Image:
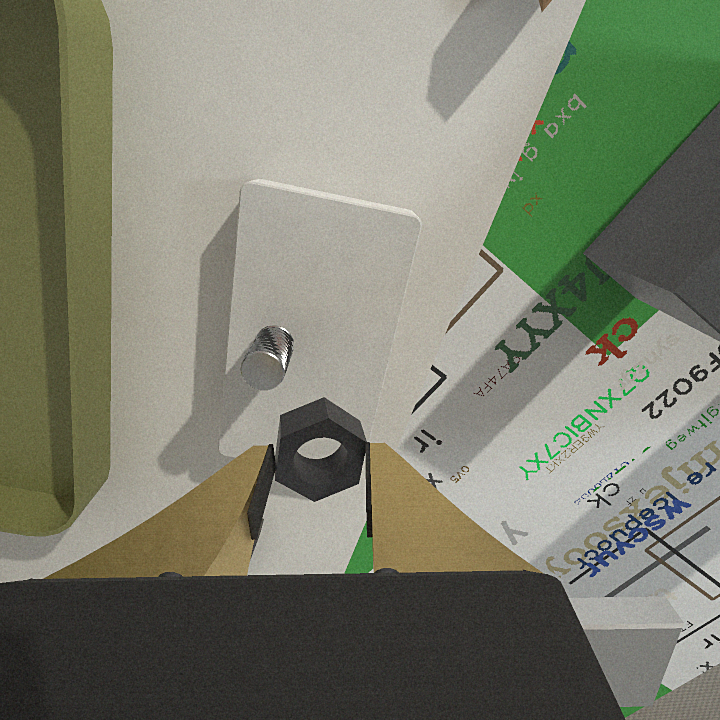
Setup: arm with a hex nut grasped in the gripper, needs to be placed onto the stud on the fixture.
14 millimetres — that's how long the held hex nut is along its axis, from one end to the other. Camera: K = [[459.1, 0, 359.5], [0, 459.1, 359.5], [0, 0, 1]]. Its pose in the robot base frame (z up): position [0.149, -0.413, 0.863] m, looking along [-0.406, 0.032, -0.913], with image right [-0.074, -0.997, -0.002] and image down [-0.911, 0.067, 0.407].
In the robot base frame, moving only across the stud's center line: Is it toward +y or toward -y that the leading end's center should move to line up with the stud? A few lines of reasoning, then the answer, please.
Move to the right ≈ -23.9 mm, along [-0.37, -0.93, 0.00]
Move further from the camera ≈ -6.8 mm, along [-0.93, 0.37, 0.00]
y: -23.9 × -0.93 + -6.8 × 0.37 = 19.7 mm
Answer: +y
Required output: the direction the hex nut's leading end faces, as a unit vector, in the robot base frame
[-0.01, 0.17, -0.99]
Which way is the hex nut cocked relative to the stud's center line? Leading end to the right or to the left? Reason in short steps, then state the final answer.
Leading end at [317, 437]
10 mm back along its center line: [320, 454]
If it were straight, that would be at [314, 455]
The difference has a component of 4.9 px to the right
At about 3.28 px/mm, that's 4.9 / 3.28 = 1.5 mm
Its rear end leans asin(1.5 / 10) = 9° that way, so its leading end points to the left
Answer: Left
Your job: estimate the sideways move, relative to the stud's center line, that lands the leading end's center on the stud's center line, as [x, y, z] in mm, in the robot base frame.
[15.3, 19.7, 0.0]
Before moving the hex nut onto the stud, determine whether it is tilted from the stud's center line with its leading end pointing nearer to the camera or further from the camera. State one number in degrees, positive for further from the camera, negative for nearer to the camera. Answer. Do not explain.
4
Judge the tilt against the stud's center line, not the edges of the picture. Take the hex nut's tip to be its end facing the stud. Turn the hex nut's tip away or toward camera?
toward
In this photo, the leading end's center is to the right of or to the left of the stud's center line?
Right
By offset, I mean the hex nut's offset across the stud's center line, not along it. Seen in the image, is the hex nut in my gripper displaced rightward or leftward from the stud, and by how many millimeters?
Rightward, 23.9 mm
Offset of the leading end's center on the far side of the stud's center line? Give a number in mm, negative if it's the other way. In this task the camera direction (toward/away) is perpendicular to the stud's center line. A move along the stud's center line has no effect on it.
6.8
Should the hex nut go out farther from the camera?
No
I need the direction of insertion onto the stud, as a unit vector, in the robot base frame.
[0.00, 0.00, -1.00]
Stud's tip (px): [262, 371]
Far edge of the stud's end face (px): [257, 389]
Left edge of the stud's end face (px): [242, 366]
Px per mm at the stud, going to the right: 2.9
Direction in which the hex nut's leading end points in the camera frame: [-0.16, -0.38, 0.91]
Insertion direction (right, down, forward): [0.00, -0.41, 0.91]
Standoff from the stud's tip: 20.4 mm
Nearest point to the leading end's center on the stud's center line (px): [249, 400]
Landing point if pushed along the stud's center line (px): [322, 405]
